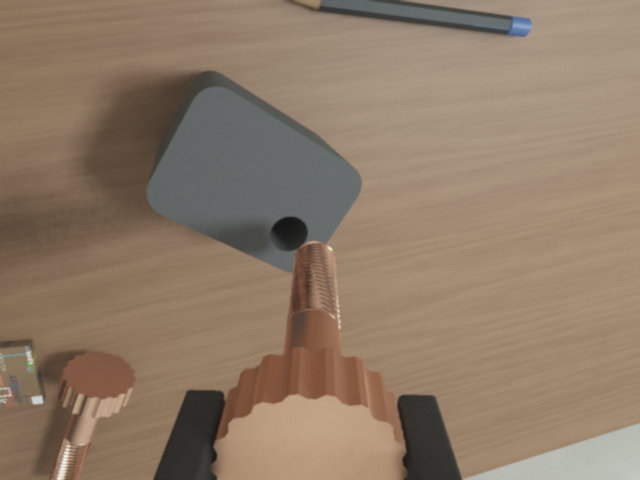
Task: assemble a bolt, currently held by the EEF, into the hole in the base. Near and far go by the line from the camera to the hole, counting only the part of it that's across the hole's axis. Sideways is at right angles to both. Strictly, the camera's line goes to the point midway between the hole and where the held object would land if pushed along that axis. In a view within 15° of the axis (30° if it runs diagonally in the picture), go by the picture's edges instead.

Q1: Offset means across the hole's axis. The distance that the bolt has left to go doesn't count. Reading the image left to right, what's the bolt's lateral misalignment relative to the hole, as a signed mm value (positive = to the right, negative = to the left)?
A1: +5 mm
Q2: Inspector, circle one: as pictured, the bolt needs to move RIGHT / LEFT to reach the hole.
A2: Left
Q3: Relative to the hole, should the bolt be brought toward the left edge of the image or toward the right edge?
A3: It should be brought toward the left edge.
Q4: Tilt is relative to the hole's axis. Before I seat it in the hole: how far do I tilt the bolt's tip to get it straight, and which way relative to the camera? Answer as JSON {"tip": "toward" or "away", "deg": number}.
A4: {"tip": "toward", "deg": 7}
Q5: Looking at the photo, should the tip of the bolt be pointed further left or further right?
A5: It should be pointed further left.
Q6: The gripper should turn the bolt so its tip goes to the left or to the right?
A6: So the tip goes to the left.
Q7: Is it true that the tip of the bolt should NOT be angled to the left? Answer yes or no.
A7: no
